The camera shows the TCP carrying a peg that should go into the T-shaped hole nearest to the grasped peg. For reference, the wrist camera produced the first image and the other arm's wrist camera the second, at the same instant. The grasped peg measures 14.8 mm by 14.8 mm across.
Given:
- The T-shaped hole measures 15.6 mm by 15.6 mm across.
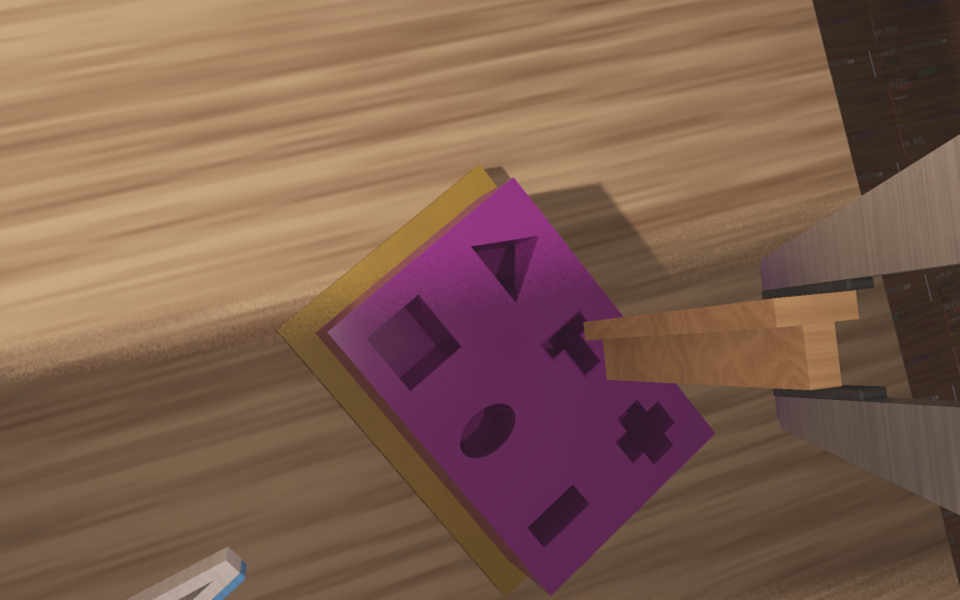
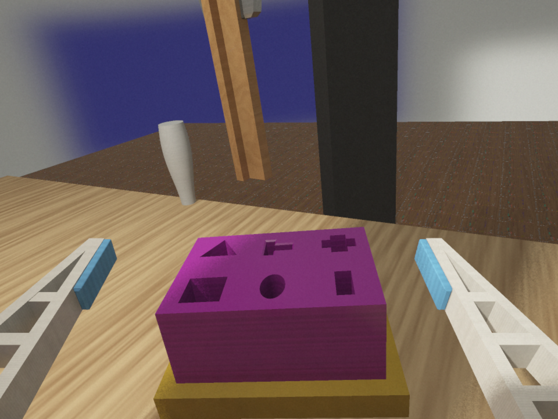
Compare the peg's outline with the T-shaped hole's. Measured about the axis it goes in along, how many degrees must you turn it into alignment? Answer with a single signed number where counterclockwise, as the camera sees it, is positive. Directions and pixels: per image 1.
+35 degrees
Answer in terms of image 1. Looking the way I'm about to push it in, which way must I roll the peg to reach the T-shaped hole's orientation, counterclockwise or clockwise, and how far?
Counterclockwise, 35°.
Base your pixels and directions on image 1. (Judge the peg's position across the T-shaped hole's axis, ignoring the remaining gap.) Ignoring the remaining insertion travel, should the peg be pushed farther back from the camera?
Yes.
